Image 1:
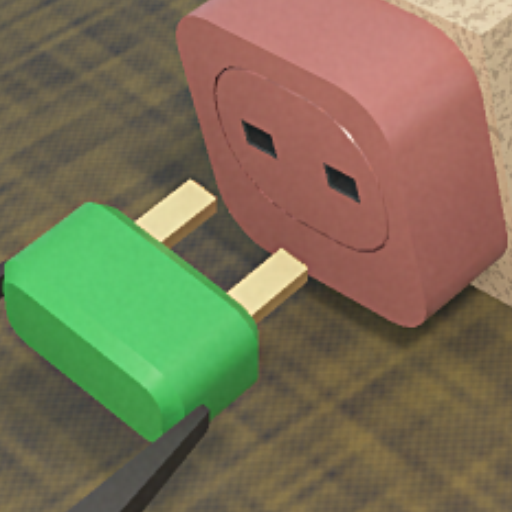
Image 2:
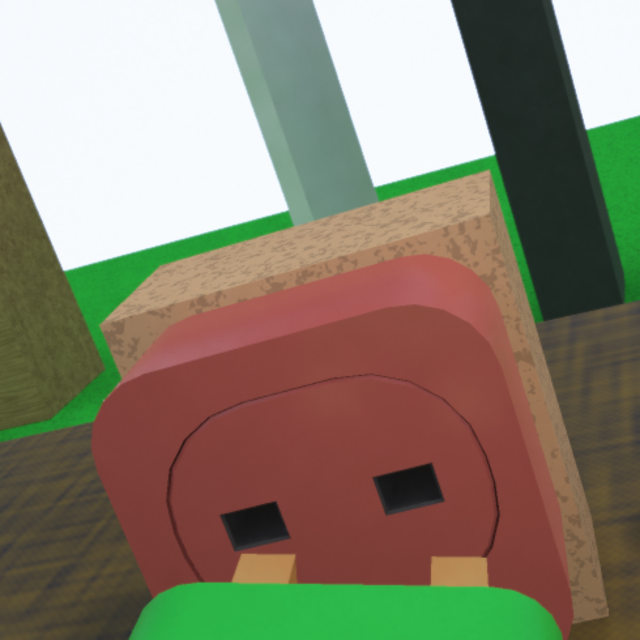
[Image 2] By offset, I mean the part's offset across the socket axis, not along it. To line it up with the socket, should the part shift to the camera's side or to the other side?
the other side
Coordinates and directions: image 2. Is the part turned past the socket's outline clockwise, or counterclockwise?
clockwise
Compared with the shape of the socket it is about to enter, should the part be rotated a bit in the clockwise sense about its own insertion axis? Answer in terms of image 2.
No
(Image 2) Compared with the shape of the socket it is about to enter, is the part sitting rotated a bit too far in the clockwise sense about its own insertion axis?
Yes
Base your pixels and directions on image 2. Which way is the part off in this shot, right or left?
It's off to the right.
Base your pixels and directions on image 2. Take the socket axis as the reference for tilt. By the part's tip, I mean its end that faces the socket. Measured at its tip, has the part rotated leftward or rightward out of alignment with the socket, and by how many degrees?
Leftward, 2°
